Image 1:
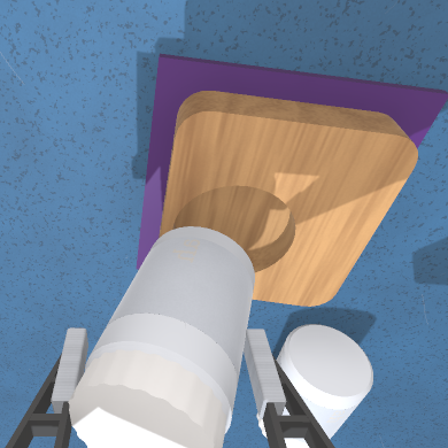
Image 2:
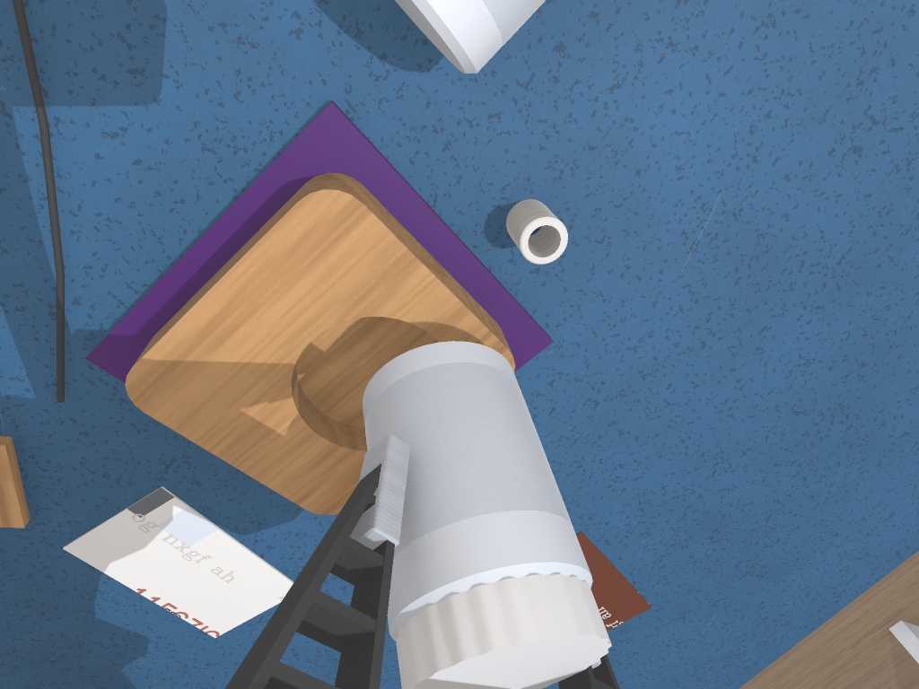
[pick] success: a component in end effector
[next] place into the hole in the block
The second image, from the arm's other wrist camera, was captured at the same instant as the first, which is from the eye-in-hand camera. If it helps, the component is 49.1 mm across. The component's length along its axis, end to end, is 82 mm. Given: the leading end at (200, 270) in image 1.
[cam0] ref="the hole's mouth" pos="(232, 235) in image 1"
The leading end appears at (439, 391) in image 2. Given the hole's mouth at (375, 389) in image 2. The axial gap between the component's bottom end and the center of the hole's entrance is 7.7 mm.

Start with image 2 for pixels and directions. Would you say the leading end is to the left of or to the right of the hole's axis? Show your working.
Leading end at (439, 391), hole at (375, 389)
Gap along the axis ≈ 7.7 mm
Pushed straight in, it lands at (436, 378)
Its miss has a component of 61.7 px to the right
Scale that way ≈ 3.03 px/mm
Offset = 61.7 / 3.03 = 20.4 mm
Answer: right
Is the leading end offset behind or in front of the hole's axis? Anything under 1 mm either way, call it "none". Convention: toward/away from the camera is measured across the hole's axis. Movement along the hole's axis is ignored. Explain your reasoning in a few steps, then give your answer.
Image 2: leading end at (439, 391), hole at (375, 389)
Image 1: leading end at (200, 270), hole at (232, 235)
Let g be the gap along the axis, d the offset away from image 2's camera, and s the offset to the right in image 2
s ≈ 20.3 mm
In image 2 it looks 1.5 mm out along the axis: 0.57 g + 0.82 d - 0.08 s = 1.5
In image 1 it looks 14.6 mm out along the axis: 0.67 g - 0.62 d + 0.42 s = 14.6
Solving: g = 7.7 mm, d = -1.5 mm
Answer: in front
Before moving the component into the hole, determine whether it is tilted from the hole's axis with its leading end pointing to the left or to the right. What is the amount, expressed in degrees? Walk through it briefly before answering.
Leading end at (439, 391)
50 mm back along its center line: (475, 538)
If it were straight, that would be at (462, 509)
The difference has a component of 13.2 px to the right
At about 3.98 px/mm, that's 13.2 / 3.98 = 3.3 mm
Its rear end leans asin(3.3 / 50) = 4° that way, so its leading end points to the left
Answer: 4° left
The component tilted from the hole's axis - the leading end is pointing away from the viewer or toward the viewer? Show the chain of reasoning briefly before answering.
Leading end at (439, 391)
50 mm back along its center line: (475, 538)
If it were straight, that would be at (462, 509)
The difference has a component of 35.9 px away from the viewer
At about 2.75 px/mm, that's 35.9 / 2.75 = 13.1 mm
Its rear end leans asin(13.1 / 50) = 15° that way, so its leading end points toward the viewer
Answer: toward
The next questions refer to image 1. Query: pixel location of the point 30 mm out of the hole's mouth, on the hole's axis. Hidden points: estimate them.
(237, 286)
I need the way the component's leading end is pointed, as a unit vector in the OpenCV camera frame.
[0.32, -0.49, 0.81]
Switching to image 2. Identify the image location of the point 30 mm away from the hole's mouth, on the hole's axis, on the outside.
(376, 449)
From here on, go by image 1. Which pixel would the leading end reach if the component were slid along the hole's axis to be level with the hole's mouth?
(200, 258)
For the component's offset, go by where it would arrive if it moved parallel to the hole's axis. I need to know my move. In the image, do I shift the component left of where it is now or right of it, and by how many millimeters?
Right of it, 15.2 mm
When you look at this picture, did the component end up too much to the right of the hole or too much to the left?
left
